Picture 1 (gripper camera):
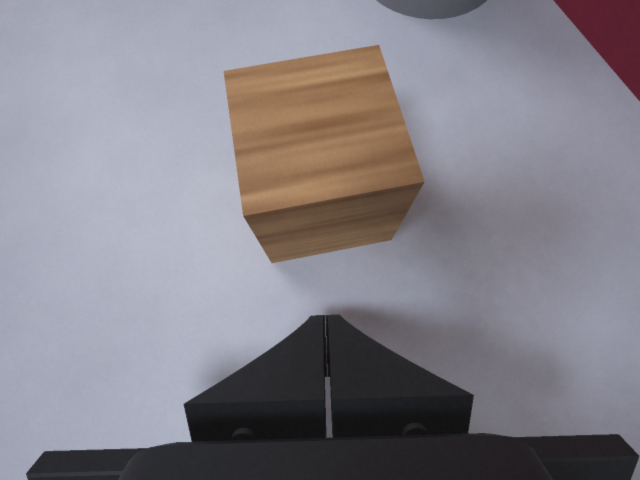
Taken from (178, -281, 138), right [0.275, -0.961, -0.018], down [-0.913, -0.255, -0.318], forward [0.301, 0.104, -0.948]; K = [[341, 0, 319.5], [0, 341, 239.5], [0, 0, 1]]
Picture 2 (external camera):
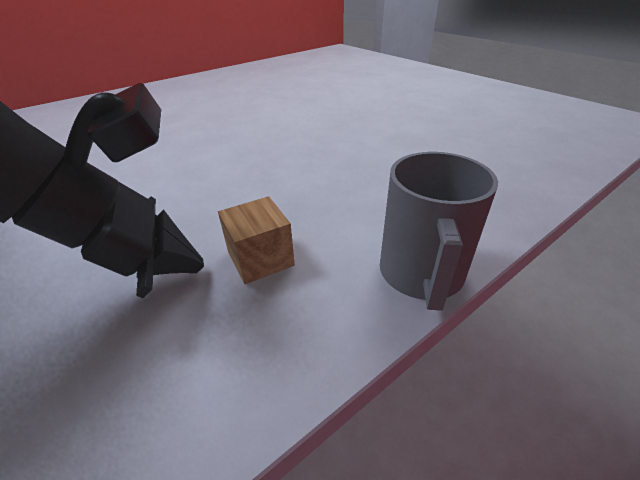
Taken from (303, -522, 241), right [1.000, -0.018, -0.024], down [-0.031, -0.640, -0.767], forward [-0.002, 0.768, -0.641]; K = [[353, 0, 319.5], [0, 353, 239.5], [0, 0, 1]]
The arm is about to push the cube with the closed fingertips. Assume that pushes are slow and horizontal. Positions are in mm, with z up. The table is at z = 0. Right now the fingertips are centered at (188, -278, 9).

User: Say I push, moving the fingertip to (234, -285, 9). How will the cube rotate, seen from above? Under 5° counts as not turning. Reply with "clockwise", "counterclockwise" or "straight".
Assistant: counterclockwise

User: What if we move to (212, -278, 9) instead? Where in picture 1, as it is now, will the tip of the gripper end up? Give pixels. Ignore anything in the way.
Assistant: (342, 265)
